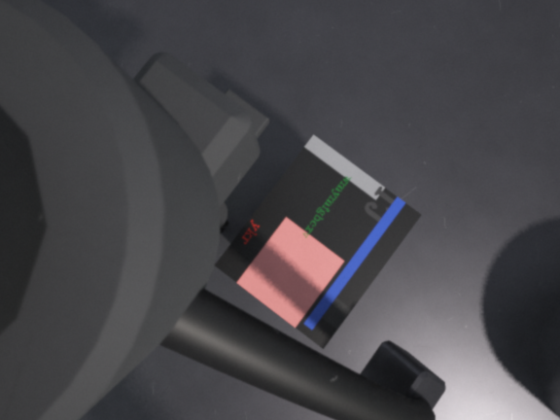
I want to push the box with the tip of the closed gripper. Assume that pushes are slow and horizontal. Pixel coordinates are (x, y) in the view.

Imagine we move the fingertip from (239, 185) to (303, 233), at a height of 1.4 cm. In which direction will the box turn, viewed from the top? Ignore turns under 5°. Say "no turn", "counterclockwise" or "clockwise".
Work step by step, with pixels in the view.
In the view, it goes mostly right.
The center of mass is at (310, 237).
The push's line passes through the center of mass.
Pushing right, through the center of mass, slides it with almost no turn.
Answer: no turn
